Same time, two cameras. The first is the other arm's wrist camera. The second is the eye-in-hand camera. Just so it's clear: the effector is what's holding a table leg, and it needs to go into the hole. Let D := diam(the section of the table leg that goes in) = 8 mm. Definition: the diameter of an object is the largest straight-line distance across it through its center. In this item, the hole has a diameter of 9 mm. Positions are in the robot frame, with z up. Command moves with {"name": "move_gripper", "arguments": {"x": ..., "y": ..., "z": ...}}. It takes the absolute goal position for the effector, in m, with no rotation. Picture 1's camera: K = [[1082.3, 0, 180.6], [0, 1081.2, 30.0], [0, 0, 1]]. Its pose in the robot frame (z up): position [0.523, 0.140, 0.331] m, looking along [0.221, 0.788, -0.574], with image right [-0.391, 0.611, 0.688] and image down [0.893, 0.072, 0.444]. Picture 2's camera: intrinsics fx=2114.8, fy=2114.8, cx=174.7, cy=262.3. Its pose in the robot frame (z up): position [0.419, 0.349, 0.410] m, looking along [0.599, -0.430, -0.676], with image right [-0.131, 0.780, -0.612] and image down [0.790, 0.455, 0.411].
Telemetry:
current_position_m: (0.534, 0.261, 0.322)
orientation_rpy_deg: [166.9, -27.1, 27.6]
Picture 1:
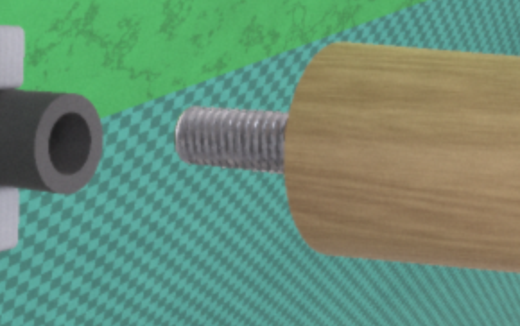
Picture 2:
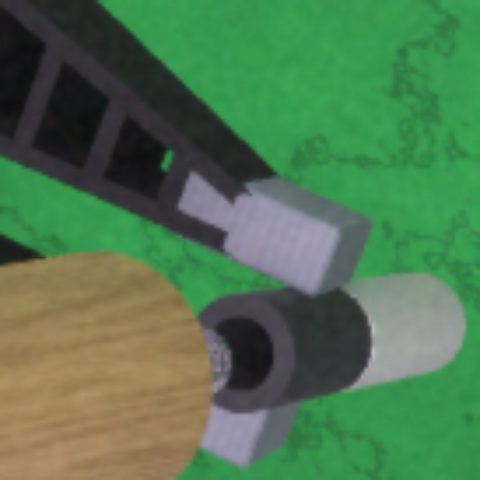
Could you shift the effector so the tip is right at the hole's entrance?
{"name": "move_gripper", "arguments": {"x": 0.544, "y": 0.257, "z": 0.307}}
